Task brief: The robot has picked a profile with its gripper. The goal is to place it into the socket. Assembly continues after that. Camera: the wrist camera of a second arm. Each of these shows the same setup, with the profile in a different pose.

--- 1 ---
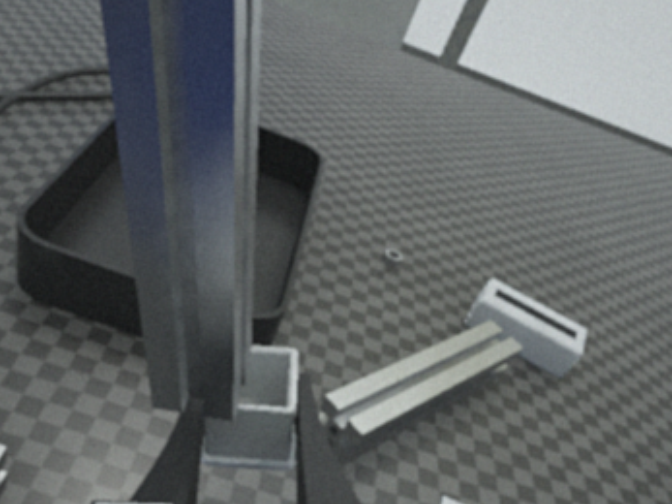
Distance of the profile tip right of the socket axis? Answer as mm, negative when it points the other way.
-12.6

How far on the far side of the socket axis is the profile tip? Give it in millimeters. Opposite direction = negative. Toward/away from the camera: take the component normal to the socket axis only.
-10.5

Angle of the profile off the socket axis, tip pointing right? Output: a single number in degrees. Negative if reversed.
-0.2

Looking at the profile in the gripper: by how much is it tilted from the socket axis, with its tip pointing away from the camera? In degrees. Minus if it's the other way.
-1.9

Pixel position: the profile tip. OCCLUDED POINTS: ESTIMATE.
(203, 386)

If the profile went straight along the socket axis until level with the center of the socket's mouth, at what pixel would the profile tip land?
(204, 404)

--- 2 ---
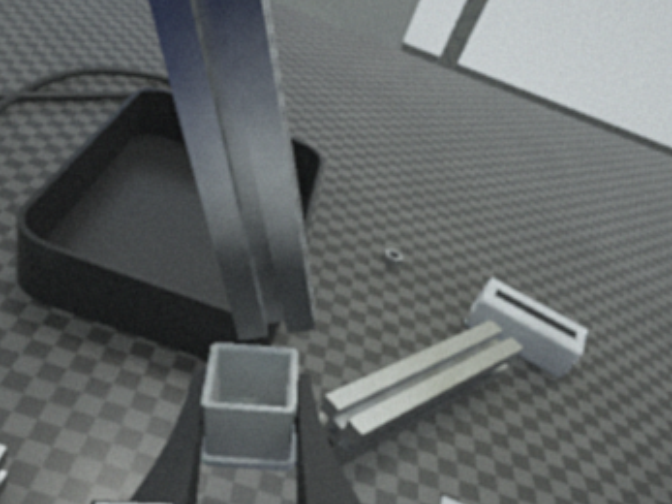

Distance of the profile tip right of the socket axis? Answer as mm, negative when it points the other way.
6.1

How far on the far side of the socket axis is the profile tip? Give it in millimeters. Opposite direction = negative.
12.3

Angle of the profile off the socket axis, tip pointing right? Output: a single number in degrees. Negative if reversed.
12.7

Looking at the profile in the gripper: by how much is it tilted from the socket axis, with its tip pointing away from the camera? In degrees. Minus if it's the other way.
-3.7

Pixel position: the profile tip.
(277, 312)

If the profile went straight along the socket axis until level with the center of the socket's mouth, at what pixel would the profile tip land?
(275, 345)

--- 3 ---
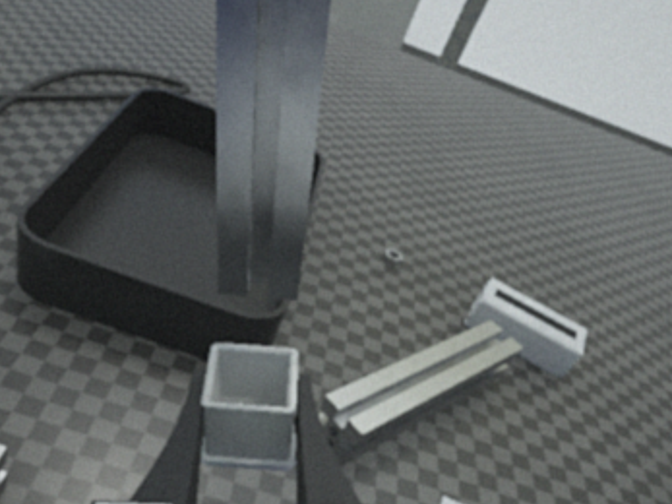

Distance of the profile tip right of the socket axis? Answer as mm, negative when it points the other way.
1.4

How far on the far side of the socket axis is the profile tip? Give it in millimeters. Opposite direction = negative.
14.5

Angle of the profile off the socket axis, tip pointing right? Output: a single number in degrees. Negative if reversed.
-0.8

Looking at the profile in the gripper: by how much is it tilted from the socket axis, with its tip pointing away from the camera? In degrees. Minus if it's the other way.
0.0

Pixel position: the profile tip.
(260, 273)

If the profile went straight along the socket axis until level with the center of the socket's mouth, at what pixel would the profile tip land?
(258, 339)
